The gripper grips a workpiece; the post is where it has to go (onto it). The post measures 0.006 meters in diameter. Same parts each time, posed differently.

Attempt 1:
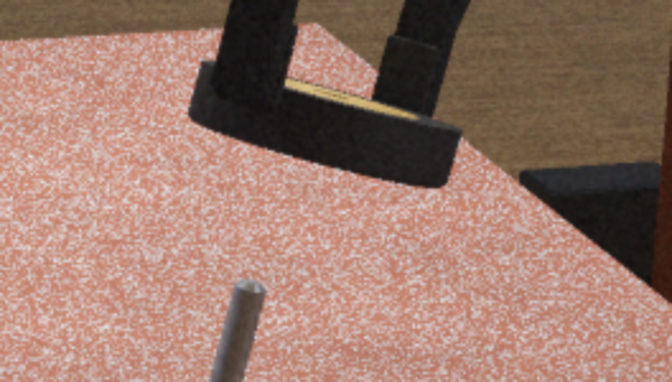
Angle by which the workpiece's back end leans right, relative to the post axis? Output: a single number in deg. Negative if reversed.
+1
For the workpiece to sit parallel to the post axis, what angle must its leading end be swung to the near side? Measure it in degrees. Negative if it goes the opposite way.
-2

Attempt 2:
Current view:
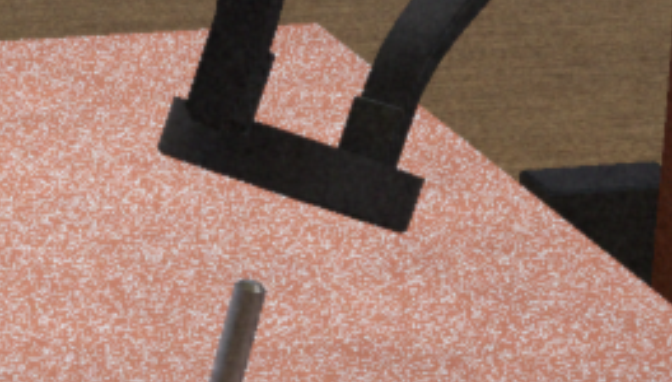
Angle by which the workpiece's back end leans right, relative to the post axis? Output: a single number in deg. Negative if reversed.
+4
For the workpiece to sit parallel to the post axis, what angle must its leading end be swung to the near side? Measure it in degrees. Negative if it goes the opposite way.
-8

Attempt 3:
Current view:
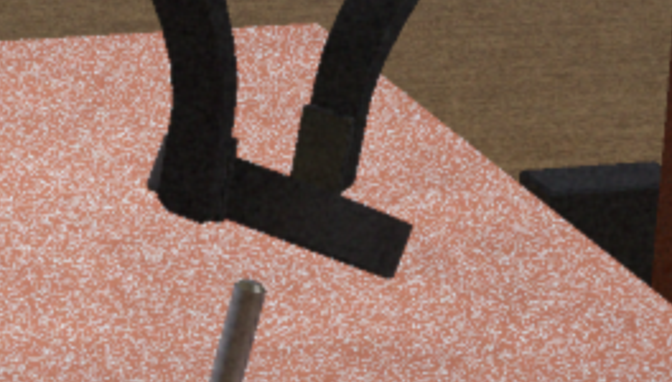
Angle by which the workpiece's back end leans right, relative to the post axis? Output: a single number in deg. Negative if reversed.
+6
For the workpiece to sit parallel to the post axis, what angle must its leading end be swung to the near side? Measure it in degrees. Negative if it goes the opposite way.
-9

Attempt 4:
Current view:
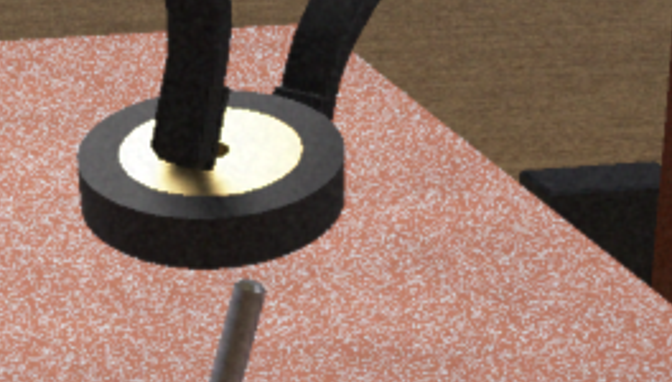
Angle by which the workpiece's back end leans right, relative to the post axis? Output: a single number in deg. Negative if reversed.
-14
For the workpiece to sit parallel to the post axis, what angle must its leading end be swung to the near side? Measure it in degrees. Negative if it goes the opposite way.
+22

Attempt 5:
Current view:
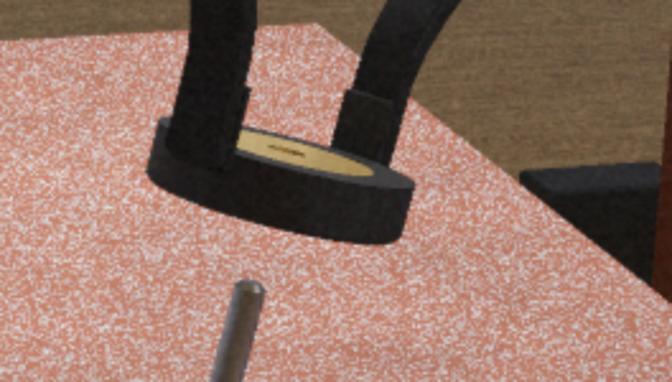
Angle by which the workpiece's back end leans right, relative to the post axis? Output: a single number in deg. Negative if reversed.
0
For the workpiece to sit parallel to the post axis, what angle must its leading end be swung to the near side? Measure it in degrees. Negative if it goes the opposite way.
0

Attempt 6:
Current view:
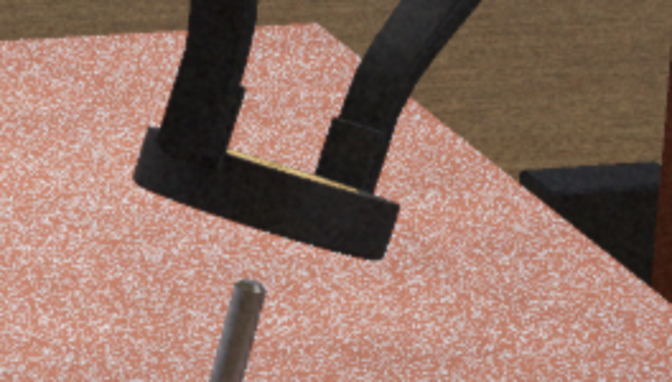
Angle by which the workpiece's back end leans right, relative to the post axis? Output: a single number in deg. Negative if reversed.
+3
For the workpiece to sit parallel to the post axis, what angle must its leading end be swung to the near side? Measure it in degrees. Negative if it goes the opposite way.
-6

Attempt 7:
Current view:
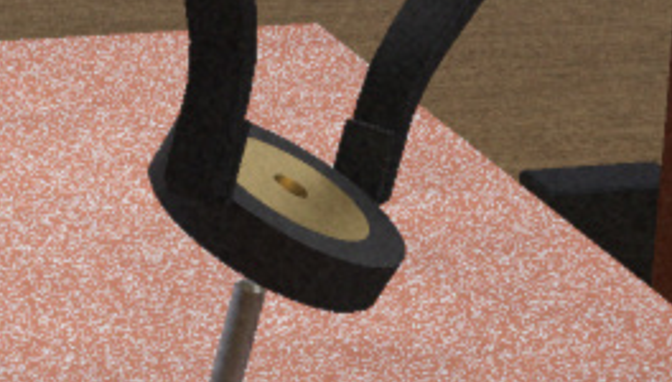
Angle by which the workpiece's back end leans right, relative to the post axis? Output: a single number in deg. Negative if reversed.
+16
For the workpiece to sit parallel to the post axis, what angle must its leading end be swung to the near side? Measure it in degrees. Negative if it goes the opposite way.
+11
